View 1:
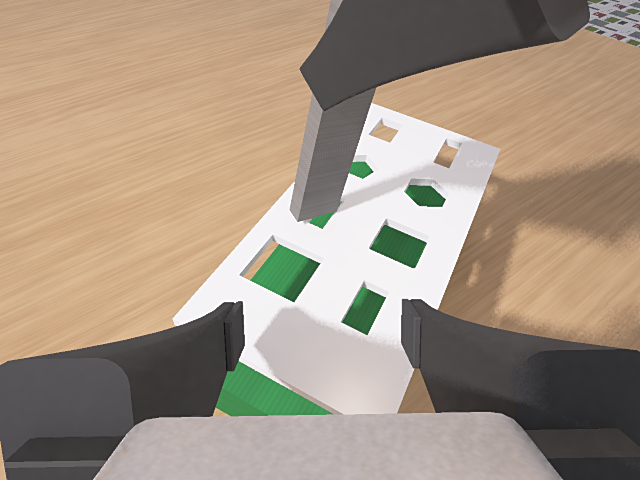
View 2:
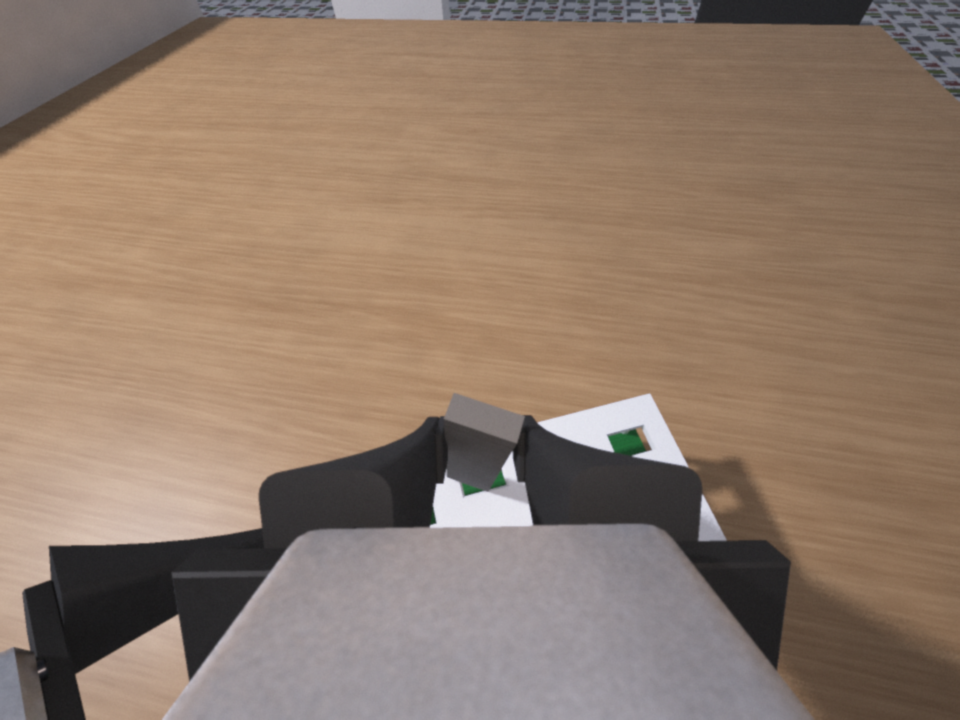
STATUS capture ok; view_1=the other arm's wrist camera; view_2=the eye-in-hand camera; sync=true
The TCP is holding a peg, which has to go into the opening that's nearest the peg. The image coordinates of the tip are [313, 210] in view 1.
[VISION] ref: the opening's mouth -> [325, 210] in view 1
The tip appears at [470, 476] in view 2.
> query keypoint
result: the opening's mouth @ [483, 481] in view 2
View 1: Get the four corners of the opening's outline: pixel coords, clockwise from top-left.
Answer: [327, 193], [342, 200], [322, 227], [306, 220]
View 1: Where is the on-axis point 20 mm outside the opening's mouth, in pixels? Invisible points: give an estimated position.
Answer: [329, 177]
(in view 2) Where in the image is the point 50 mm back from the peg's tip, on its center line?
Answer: [475, 452]
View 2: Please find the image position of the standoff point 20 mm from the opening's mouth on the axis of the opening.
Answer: [483, 470]
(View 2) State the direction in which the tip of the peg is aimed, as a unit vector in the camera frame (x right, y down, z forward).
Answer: [-0.06, 0.43, 0.90]
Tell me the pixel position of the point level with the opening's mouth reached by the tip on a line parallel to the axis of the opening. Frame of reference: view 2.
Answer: [470, 477]
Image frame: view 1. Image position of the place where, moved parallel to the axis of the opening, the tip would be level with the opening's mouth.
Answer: [312, 214]
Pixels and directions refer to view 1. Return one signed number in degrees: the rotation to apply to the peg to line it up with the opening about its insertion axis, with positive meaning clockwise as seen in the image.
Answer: -33
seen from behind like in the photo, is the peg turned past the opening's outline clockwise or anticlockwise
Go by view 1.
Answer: clockwise
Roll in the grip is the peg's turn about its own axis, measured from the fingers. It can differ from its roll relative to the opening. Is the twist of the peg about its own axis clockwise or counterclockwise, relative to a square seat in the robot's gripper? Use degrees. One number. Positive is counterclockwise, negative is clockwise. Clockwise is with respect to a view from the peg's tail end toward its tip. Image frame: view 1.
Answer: -19
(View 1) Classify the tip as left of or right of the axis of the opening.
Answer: Left
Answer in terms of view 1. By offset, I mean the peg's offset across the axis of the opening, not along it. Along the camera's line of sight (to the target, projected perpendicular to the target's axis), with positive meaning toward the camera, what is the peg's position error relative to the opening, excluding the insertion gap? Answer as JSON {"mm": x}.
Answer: {"mm": 4}
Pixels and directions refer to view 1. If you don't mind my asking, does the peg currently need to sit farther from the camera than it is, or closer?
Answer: farther
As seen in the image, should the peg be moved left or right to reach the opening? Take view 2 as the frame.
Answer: Right
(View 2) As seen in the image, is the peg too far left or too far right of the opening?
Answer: Too far left
